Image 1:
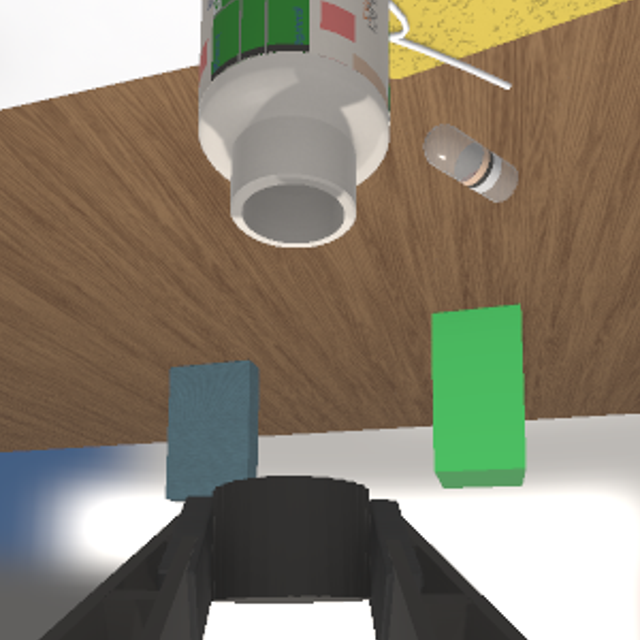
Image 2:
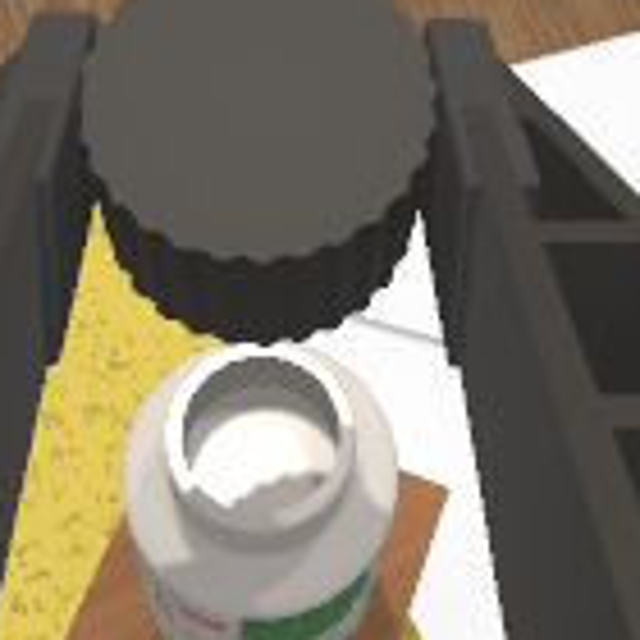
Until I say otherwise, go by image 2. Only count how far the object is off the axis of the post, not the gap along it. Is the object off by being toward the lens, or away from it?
Away from the lens, 7 mm.
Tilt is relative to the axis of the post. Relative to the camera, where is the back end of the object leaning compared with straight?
Toward the camera
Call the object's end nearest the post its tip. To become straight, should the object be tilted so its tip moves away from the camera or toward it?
It should be tilted so its tip moves toward the camera.
